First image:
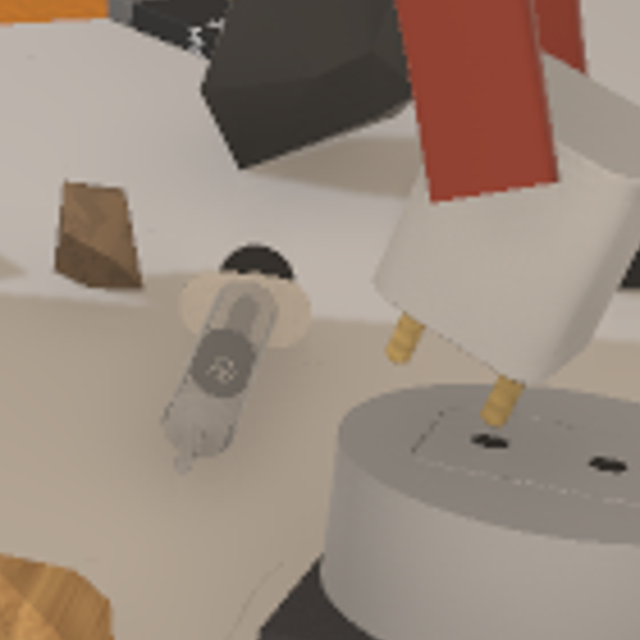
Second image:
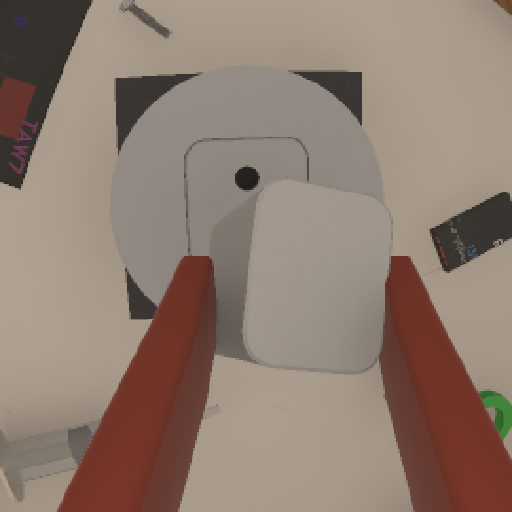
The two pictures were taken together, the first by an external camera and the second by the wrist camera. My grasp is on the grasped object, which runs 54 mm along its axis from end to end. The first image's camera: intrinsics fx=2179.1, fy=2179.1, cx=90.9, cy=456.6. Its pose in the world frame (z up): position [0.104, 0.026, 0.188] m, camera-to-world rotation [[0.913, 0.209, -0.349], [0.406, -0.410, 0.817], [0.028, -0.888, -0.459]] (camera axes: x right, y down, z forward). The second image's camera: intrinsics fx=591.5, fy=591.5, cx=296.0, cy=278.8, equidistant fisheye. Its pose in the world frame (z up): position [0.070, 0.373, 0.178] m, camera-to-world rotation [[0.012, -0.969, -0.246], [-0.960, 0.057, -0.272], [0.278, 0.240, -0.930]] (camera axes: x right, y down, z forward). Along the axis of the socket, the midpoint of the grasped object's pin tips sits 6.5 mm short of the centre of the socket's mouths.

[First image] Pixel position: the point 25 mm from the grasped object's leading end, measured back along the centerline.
(502, 266)
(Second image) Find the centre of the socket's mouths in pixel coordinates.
(248, 214)
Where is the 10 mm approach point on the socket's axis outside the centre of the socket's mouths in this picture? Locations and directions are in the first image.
(558, 394)
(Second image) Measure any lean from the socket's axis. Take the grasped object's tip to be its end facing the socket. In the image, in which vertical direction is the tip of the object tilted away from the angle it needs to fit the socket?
Down
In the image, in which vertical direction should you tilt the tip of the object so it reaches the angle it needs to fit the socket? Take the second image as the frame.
Up
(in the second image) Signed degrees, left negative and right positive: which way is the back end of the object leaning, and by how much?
+11.3°
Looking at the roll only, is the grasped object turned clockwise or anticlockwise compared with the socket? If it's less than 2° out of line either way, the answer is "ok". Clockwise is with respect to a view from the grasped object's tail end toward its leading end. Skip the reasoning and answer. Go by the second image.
clockwise
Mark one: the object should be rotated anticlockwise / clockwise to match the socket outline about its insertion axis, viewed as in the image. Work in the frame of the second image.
anticlockwise
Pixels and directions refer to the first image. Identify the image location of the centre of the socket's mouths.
(548, 453)
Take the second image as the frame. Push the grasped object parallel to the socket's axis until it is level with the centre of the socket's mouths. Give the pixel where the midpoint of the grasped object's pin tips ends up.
(241, 285)
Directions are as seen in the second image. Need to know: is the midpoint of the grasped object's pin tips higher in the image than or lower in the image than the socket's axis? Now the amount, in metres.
0.0188 m lower
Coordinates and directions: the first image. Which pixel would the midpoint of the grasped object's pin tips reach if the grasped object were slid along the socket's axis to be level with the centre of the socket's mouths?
(438, 426)
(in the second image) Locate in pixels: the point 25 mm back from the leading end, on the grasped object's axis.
(272, 286)
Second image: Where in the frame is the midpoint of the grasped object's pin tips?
(243, 292)
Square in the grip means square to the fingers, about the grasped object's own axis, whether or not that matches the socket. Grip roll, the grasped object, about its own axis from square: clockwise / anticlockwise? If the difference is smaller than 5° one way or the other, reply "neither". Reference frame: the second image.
clockwise
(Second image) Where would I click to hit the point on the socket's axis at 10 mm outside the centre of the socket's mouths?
(251, 220)
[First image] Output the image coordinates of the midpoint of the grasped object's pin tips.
(443, 388)
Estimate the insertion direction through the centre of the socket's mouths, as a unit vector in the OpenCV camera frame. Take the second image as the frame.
[-0.15, -0.25, 0.96]
